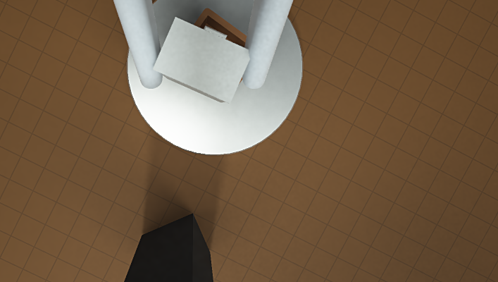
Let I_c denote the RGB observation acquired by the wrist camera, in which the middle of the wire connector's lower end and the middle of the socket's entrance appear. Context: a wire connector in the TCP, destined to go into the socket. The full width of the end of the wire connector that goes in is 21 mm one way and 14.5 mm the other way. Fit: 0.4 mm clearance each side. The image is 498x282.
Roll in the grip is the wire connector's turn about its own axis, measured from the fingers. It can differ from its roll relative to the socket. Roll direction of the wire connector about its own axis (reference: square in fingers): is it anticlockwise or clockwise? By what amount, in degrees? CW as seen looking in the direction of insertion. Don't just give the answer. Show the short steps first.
Across its bottom, its midline runs from (175, 60) to (229, 84)
Square in the fingers, that would run from (173, 72) to (231, 72)
So it's rolled about 24° clockwise
Answer: clockwise, 24°
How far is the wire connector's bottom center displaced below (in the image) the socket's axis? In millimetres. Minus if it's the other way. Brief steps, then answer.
Bottom at (202, 72), socket at (219, 49)
Gap along the axis ≈ 3.2 mm
Pushed straight in, it lands at (202, 73)
Its miss has a component of 23.3 px toward the bottom of the picture
Scale that way ≈ 2.74 px/mm
Offset = 23.3 / 2.74 = 8.5 mm
Answer: 8.5
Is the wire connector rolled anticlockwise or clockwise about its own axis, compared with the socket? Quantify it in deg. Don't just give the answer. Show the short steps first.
Across its bottom, its midline runs from (175, 60) to (229, 84)
Matched to the socket, that would run from (178, 55) to (226, 89)
So it's rolled about 11° anticlockwise
Answer: anticlockwise, 11°
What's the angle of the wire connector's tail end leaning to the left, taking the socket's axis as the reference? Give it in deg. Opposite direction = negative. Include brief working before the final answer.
Bottom at (202, 72)
20 mm back along its center line: (202, 65)
If it were straight, that would be at (204, 66)
The difference has a component of 1.6 px to the left
At about 3.38 px/mm, that's 1.6 / 3.38 = 0.5 mm
Its tail end leans asin(0.5 / 20) = 1° that way, so its bottom points to the right
Answer: 1
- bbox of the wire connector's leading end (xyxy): [167, 41, 237, 102]
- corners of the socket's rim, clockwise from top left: (207, 15), (255, 50), (231, 83), (183, 49)
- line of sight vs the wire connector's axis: 6°
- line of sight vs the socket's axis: 10°
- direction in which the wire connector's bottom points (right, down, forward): [0.00, -0.04, 1.00]
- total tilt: 2°
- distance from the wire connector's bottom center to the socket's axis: 10.7 mm
